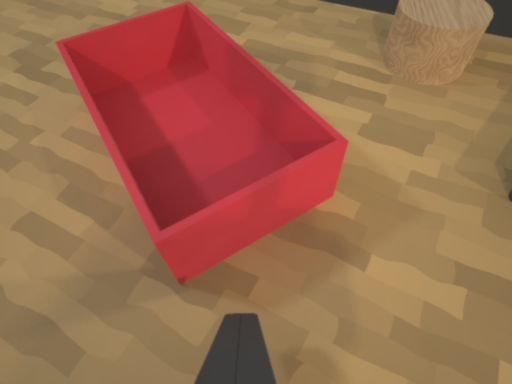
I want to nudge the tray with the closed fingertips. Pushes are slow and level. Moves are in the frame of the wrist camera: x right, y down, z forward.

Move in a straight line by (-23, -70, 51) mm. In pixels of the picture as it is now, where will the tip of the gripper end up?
(205, 160)

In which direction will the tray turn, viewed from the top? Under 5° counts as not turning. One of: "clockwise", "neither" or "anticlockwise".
neither

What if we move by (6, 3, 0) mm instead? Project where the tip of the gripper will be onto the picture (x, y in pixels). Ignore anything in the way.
(256, 326)

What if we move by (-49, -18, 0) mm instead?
(121, 274)
